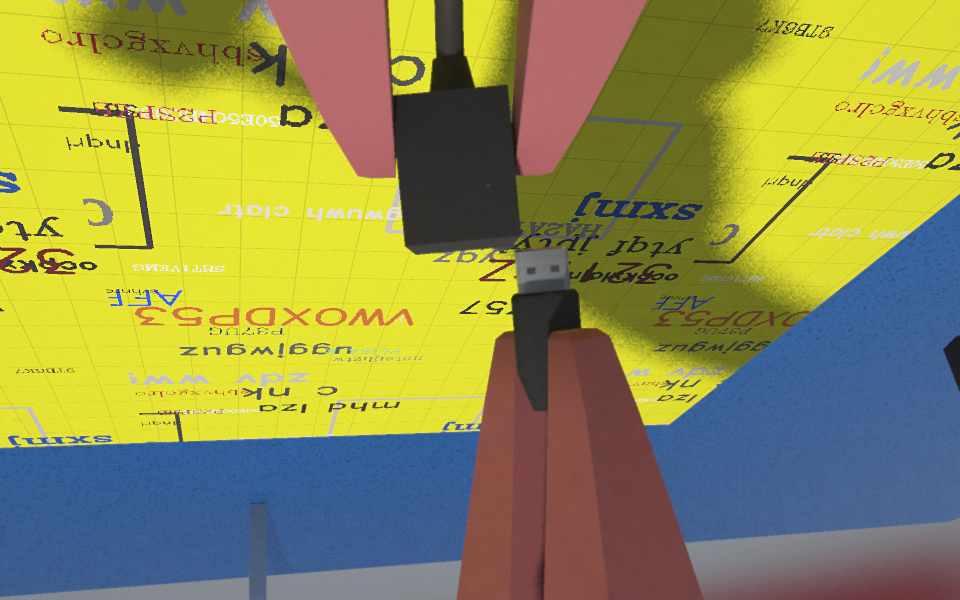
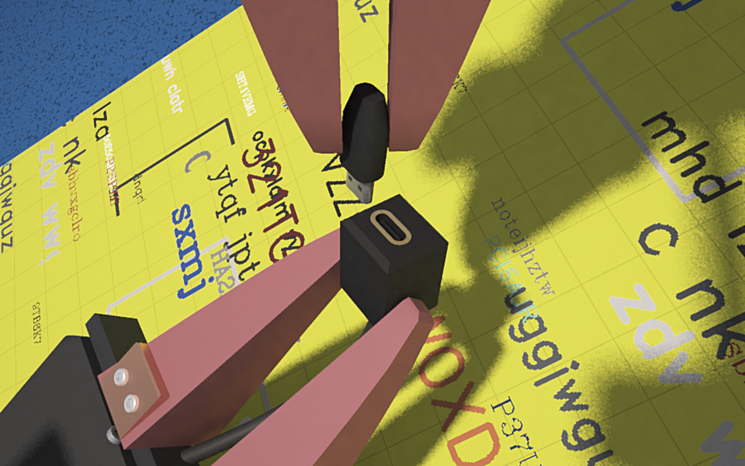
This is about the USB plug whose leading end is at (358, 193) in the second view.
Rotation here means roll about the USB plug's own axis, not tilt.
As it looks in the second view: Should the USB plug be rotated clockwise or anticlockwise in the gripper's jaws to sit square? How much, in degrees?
32 deg clockwise
